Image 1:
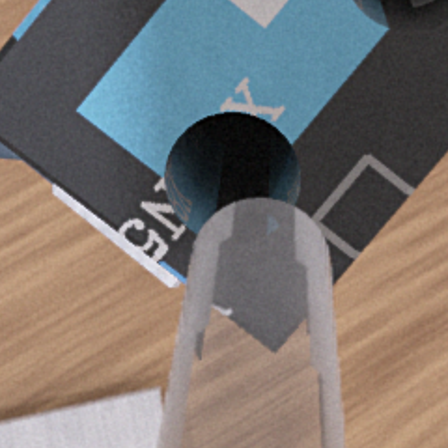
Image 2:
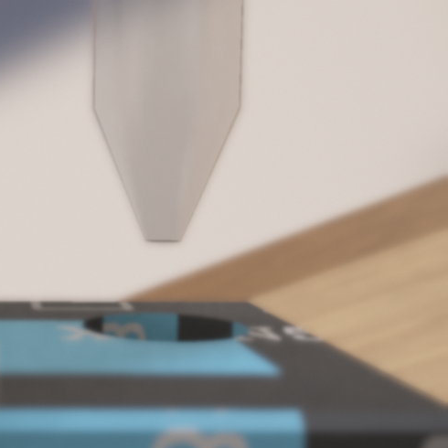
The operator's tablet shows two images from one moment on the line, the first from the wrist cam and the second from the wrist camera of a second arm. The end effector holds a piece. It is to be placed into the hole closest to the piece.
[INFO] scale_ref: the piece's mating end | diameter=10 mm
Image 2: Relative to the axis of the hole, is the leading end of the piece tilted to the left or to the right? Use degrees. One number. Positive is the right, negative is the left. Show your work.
Leading end at (163, 241)
10 mm back along its center line: (165, 94)
If it were straight, that would be at (166, 94)
The difference has a component of 0.1 px to the left
At about 15.06 px/mm, that's 0.1 / 15.06 = 0.0 mm
Its tail end leans asin(0.0 / 10) = 0° that way
Final answer: 0

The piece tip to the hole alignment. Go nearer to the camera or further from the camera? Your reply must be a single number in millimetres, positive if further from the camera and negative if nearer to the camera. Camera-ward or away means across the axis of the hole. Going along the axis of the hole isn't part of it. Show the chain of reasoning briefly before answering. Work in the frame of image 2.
Image 2: leading end at (163, 241), hole at (164, 326)
Image 1: leading end at (262, 229), hole at (232, 178)
Let g be the gap along the axis, d the offset away from image 2's camera, and s the offset to the right in image 2
s ≈ -0.2 mm
In image 2 it looks 5.8 mm out along the axis: 0.98 g + 0.17 d = 5.8
In image 1 it looks 2.7 mm across the axis (right is positive): 0.73 d - 0.68 s = 2.7
Solving: g = 5.3 mm, d = 3.5 mm
Final answer: -3.5
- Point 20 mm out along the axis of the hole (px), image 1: (223, 256)
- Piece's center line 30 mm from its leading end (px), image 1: (255, 377)
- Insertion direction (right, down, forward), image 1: [-0.01, -0.18, 0.98]
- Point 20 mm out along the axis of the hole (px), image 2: (170, 12)
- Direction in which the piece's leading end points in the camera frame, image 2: [0.00, 1.00, 0.08]
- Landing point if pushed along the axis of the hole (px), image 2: (161, 317)
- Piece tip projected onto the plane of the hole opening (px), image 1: (263, 209)

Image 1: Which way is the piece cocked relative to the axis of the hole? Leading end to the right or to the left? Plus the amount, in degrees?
0°
